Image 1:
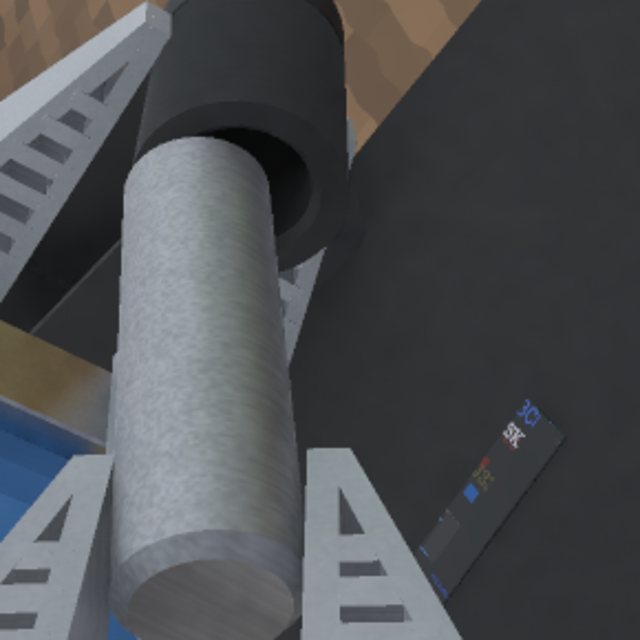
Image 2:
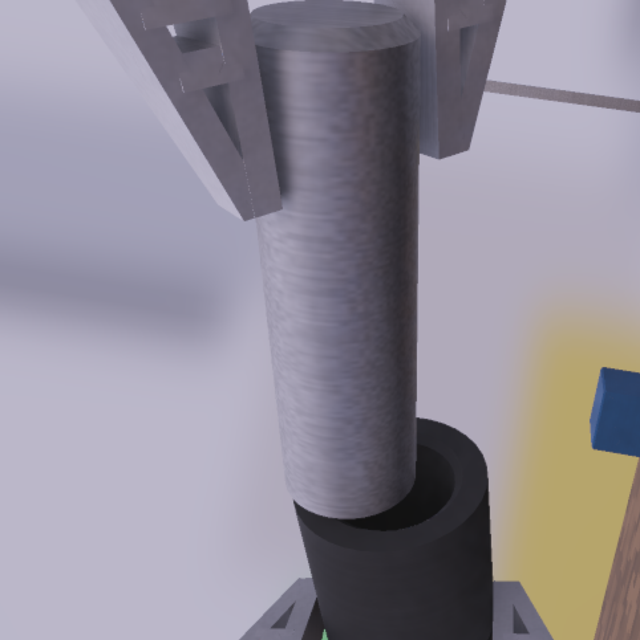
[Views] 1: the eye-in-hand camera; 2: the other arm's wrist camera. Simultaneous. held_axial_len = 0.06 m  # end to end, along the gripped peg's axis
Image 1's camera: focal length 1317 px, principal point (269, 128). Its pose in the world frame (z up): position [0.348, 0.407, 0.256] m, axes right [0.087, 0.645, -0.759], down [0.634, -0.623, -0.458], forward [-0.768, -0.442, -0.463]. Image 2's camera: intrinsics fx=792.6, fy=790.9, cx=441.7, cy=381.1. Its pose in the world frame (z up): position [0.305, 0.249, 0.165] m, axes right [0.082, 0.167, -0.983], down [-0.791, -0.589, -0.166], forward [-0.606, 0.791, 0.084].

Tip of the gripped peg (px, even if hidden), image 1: (196, 187)
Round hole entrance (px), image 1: (239, 193)
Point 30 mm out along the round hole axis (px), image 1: (225, 362)
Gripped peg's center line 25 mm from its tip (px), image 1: (201, 329)
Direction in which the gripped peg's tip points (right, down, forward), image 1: [-0.07, -0.58, 0.81]
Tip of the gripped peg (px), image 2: (351, 482)
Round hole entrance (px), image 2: (390, 477)
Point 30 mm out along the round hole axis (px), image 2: (362, 290)
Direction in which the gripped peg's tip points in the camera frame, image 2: [-0.03, 0.82, 0.57]
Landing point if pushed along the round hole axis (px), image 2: (352, 486)
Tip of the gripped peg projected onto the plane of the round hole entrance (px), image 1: (197, 183)
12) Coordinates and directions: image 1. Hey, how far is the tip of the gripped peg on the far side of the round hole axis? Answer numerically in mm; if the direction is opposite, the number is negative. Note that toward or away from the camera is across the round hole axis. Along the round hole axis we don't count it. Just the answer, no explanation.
-0.9
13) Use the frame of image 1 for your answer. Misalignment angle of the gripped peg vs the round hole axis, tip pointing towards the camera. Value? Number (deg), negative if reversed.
1.0
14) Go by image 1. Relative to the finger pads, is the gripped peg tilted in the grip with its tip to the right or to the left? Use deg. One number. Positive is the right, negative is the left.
-5.3
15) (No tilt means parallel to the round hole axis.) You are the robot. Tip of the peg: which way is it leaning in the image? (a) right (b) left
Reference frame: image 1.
b
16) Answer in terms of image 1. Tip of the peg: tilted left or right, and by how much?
Left by 5.6°
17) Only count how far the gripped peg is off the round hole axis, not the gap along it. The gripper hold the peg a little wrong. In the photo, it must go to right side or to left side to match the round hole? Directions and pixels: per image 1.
Right side
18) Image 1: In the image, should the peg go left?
No
